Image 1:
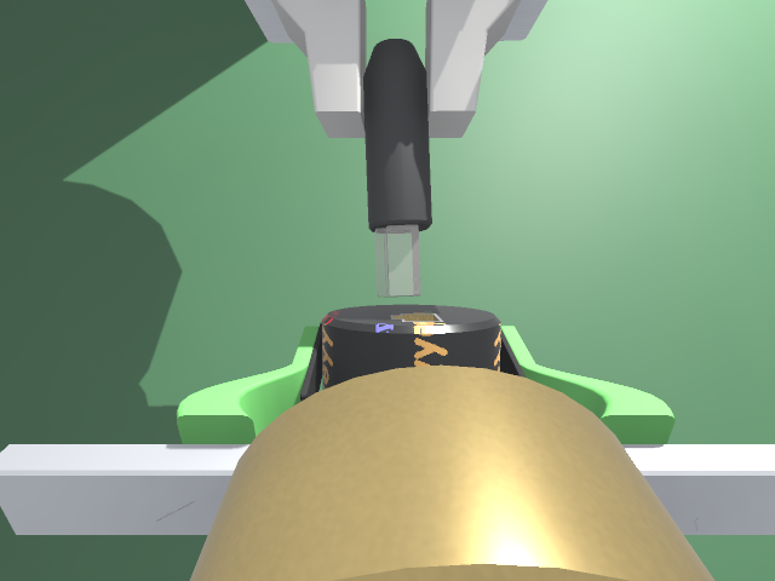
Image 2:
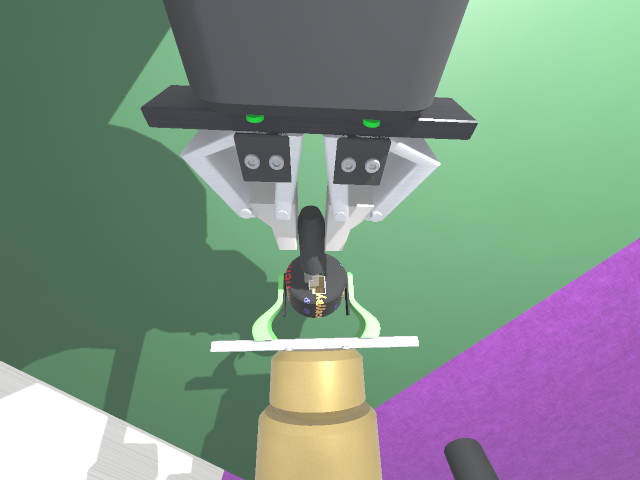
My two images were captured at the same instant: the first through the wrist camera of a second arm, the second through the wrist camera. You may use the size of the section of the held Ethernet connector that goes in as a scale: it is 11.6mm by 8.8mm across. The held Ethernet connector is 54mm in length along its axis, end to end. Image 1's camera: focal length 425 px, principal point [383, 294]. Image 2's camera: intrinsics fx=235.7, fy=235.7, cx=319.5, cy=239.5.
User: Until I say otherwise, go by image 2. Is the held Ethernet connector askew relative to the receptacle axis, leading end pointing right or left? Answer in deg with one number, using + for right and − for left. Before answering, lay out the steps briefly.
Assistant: Leading end at [313, 279]
50 mm back along its center line: [310, 218]
If it were straight, that would be at [314, 223]
The difference has a component of 4.4 px left
At about 2.04 px/mm, that's 4.4 / 2.04 = 2.2 mm
Its back end leans asin(2.2 / 50) = 3° that way, so its leading end points right
Answer: 3

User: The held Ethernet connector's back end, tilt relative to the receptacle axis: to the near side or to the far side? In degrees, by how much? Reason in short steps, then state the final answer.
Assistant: If it were straight, the held Ethernet connector would be seen about 32° from end-on
It's seen about 36° from end-on
Its back end leans 36 - 32 = 4° to the far side, so its leading end points to the near side
Answer: far side, 4°

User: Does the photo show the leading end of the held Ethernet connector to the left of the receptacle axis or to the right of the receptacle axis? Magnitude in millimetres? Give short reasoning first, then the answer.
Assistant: Leading end at [313, 279], receptacle at [319, 284]
Gap along the axis ≈ 4.6 mm
Pushed straight in, it lands at [313, 283]
Its miss has a component of 6.0 px left
Scale that way ≈ 1.52 px/mm
Offset = 6.0 / 1.52 = 3.9 mm
Answer: left, 3.9 mm

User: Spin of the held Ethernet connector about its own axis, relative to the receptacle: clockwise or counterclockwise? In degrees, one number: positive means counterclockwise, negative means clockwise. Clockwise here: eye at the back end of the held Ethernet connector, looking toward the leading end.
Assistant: 4
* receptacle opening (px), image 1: [420, 317]
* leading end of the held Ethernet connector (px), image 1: [402, 296]
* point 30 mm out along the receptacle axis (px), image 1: [421, 178]
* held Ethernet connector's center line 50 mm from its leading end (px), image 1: [393, 70]
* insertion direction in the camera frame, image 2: [-0.04, 0.67, 0.75]
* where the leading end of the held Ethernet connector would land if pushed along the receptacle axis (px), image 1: [402, 316]

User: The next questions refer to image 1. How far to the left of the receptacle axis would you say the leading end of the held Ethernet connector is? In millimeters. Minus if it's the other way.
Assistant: 3.9

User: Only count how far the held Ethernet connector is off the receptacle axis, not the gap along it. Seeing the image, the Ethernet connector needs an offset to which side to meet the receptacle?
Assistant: The right
